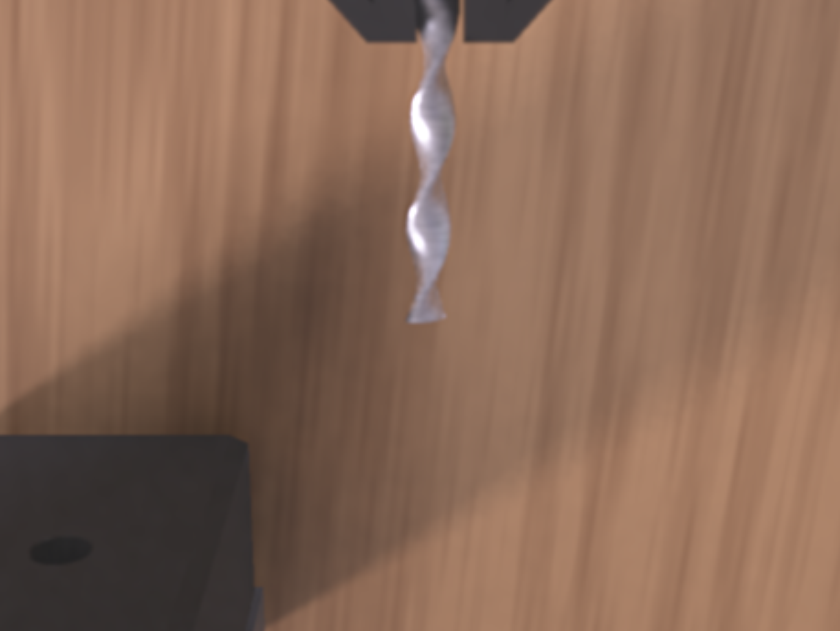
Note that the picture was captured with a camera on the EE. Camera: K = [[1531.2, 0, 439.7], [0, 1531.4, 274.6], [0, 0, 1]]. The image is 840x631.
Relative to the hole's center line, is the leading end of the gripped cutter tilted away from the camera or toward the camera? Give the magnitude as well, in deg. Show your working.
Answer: Leading end at x=425, y=318
20 mm back along its center line: x=433, y=94
If it were straight, that would be at x=424, y=94
The difference has a component of 0.6 px toward the camera
At about 2.7 px/mm, that's 0.6 / 2.7 = 0.2 mm
Its rear end leans asin(0.2 / 20) = 1° that way, so its leading end points away from the camera
So: away, 1°

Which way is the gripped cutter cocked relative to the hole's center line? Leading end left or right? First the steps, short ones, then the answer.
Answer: Leading end at x=425, y=318
20 mm back along its center line: x=433, y=94
If it were straight, that would be at x=424, y=94
The difference has a component of 9.1 px right
At about 11.76 px/mm, that's 9.1 / 11.76 = 0.8 mm
Its rear end leans asin(0.8 / 20) = 2° that way, so its leading end points left
So: left

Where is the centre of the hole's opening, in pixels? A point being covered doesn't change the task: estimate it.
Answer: x=61, y=549

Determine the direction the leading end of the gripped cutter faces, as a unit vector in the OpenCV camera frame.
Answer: [-0.04, 0.95, 0.30]

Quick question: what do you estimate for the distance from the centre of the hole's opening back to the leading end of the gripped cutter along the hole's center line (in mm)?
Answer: 21.6 mm

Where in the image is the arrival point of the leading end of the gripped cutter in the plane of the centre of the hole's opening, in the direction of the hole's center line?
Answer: x=425, y=539
